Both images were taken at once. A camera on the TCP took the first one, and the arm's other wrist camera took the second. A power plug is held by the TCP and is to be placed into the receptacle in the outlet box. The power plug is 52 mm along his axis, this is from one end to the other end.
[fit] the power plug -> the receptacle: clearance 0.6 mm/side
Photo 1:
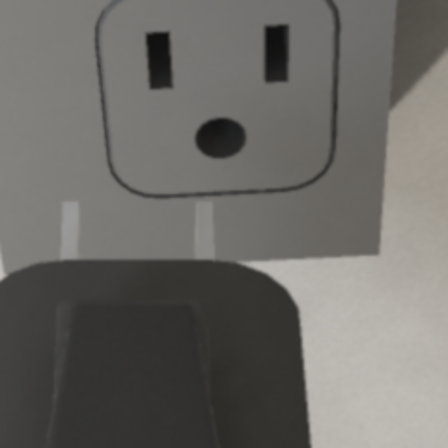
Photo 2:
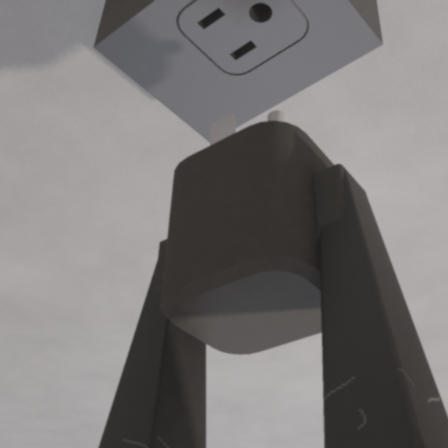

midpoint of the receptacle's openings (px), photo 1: (219, 96)
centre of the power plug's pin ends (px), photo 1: (137, 261)
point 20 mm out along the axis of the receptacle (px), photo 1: (225, 217)
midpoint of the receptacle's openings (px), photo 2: (242, 24)
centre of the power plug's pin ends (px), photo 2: (256, 126)
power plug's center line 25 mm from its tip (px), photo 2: (256, 207)
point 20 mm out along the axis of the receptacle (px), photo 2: (239, 77)
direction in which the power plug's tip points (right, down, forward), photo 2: [0.00, -0.79, 0.61]
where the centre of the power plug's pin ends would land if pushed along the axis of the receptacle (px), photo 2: (258, 51)
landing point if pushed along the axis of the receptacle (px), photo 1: (136, 86)

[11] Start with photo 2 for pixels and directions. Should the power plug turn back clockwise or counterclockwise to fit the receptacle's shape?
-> counterclockwise

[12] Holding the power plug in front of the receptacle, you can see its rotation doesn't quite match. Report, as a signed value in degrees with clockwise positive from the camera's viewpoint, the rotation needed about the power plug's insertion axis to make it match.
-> -4 degrees

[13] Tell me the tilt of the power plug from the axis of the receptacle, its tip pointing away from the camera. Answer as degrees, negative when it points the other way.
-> 1

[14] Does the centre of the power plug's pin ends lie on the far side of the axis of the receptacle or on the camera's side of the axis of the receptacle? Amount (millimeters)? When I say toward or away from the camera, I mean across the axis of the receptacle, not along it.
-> far side, 8.1 mm
